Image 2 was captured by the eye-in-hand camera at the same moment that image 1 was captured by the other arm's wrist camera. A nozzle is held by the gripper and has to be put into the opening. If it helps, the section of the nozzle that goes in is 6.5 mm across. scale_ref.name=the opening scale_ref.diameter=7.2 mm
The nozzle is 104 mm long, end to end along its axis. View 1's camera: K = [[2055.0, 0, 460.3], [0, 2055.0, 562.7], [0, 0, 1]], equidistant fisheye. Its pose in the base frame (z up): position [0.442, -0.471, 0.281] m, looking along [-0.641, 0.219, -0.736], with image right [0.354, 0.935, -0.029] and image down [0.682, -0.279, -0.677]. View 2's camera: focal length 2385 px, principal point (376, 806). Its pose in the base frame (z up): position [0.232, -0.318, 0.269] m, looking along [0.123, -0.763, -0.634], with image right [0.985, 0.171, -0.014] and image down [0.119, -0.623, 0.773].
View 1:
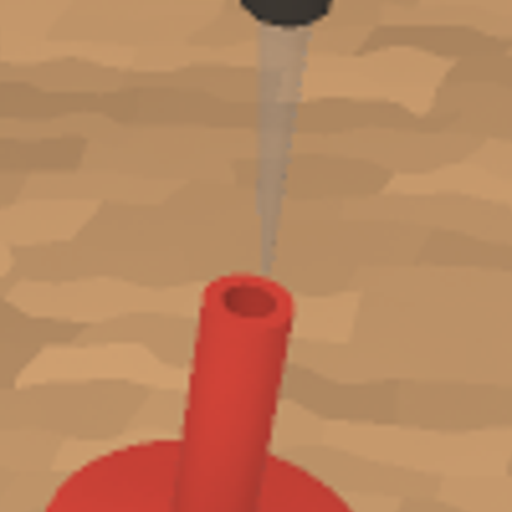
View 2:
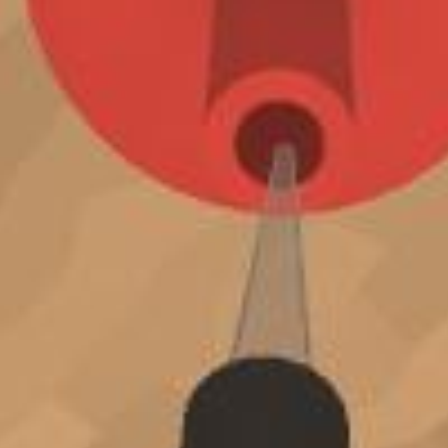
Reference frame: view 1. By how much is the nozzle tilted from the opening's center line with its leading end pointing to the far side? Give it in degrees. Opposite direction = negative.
1

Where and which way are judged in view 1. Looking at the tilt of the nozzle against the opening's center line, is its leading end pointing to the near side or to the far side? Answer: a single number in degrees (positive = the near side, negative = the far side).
-1

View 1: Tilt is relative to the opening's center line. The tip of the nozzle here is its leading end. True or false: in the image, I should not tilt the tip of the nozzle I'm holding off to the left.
False

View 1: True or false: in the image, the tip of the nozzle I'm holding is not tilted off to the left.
True
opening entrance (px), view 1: (249, 301)
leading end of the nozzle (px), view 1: (265, 271)
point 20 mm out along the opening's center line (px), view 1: (271, 171)
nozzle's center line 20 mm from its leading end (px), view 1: (275, 138)
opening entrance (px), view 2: (279, 145)
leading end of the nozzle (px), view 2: (285, 151)
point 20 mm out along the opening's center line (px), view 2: (278, 250)
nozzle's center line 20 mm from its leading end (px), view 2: (276, 281)
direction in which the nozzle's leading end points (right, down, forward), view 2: [0.00, -0.66, 0.75]
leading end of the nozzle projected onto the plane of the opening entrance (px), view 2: (285, 127)
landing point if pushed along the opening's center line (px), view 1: (260, 301)
